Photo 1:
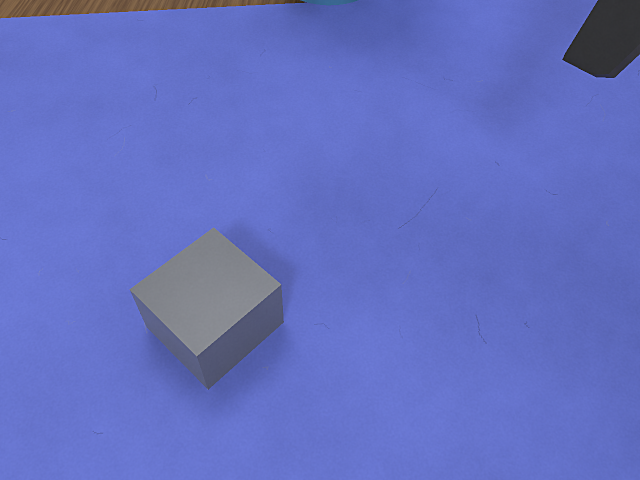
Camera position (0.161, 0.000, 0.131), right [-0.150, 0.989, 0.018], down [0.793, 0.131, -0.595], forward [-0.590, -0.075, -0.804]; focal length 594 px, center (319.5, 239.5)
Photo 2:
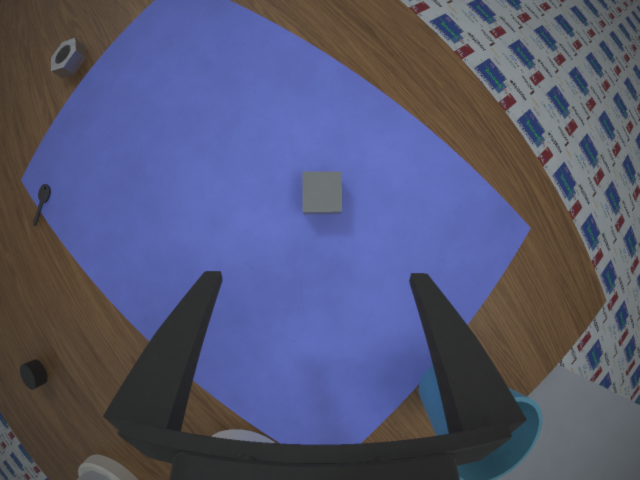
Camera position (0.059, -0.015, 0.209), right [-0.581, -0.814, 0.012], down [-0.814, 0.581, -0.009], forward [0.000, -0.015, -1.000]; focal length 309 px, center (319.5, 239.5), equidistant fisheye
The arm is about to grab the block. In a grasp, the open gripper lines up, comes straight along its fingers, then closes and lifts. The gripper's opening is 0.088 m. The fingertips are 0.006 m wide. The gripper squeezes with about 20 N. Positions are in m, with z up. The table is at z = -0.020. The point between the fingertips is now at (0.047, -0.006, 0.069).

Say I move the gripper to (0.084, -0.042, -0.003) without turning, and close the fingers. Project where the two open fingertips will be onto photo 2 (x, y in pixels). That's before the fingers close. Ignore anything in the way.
(262, 190) and (388, 192)

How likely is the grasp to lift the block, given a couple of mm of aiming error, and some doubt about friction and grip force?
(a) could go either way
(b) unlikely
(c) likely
c
